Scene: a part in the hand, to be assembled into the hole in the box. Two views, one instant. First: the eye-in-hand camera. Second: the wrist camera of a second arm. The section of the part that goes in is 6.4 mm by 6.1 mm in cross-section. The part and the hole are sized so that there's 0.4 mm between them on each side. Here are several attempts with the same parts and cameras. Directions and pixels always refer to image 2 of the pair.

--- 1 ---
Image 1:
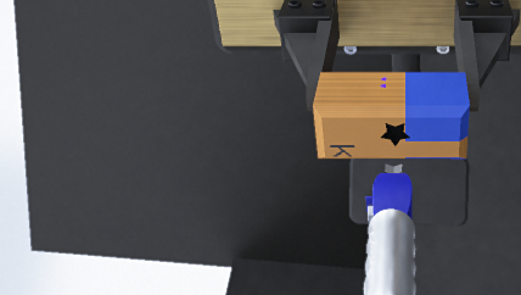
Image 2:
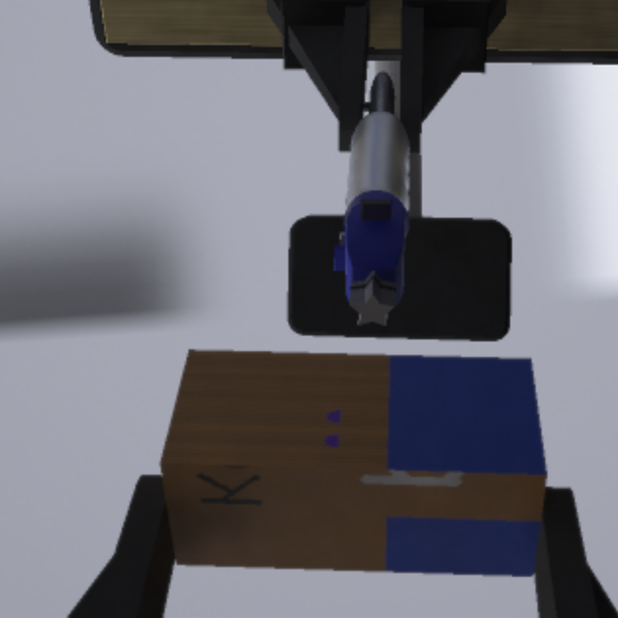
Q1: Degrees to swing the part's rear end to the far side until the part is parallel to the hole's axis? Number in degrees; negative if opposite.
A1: 0

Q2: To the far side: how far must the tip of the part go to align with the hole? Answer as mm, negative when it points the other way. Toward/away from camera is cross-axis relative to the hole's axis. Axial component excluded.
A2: 0.0

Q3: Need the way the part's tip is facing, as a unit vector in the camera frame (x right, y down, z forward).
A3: [-0.04, 0.54, -0.84]

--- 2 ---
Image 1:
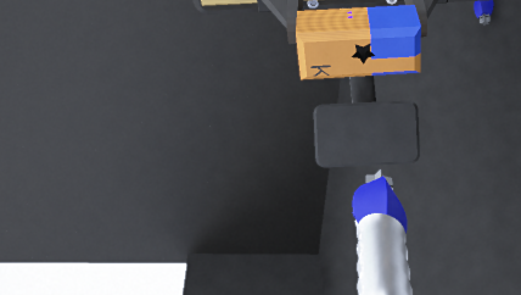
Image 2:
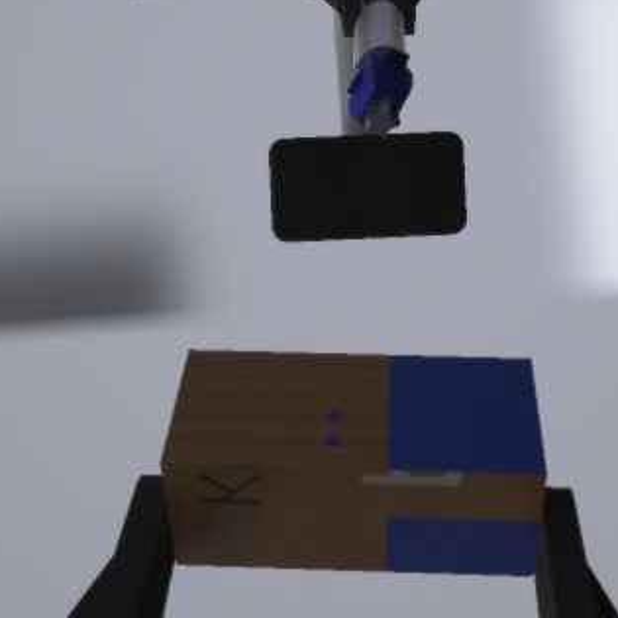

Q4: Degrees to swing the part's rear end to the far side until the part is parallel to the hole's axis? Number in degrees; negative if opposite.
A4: -3

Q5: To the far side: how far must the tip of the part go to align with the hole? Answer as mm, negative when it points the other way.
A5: 0.0

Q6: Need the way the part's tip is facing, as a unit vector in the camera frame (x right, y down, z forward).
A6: [0.00, 0.50, -0.86]

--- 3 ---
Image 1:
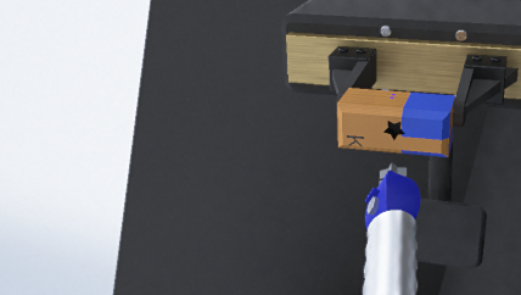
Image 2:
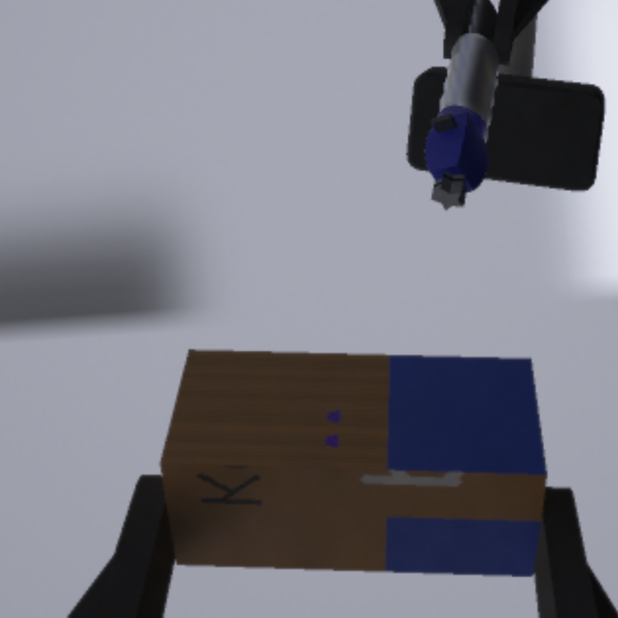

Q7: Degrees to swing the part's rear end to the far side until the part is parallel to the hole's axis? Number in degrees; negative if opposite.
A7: 12

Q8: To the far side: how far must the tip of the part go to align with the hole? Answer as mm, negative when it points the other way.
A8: -19.0

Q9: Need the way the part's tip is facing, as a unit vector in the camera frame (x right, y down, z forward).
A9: [-0.20, 0.69, -0.69]

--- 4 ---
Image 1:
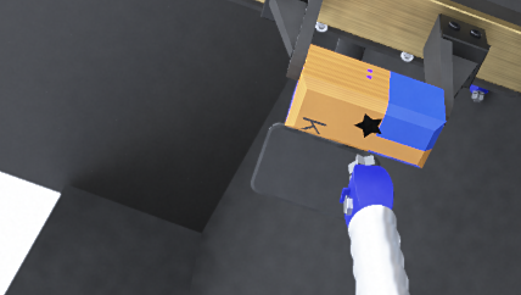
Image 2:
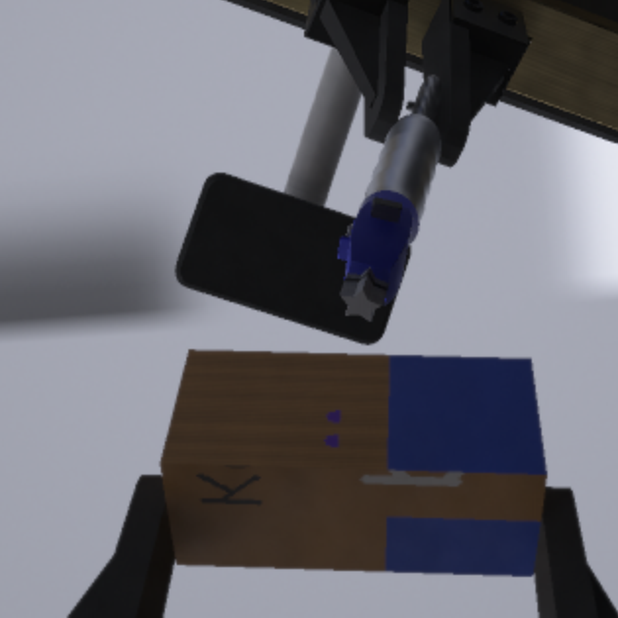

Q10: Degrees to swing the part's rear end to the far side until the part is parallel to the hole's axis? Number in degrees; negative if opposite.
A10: 1

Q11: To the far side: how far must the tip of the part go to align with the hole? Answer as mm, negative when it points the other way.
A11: -4.0

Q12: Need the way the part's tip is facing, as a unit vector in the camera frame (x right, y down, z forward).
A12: [-0.22, 0.55, -0.81]

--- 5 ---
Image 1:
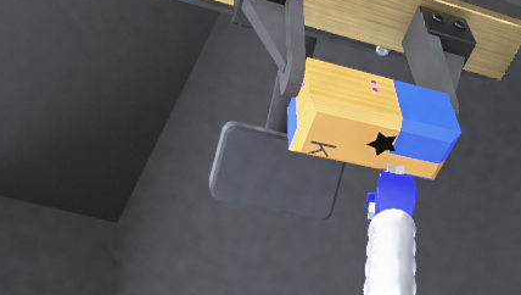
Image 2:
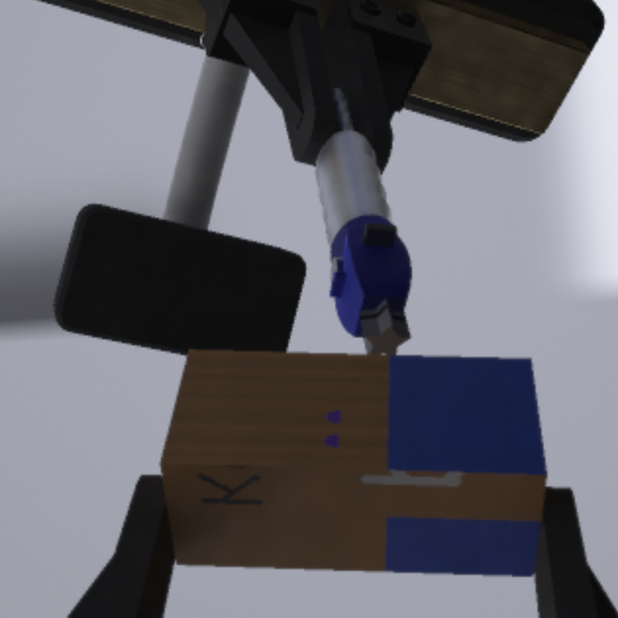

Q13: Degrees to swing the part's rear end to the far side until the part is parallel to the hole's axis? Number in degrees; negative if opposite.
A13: 0

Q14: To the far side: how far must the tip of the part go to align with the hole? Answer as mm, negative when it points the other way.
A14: 1.1

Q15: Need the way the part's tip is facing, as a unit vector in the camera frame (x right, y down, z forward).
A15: [0.14, 0.54, -0.83]
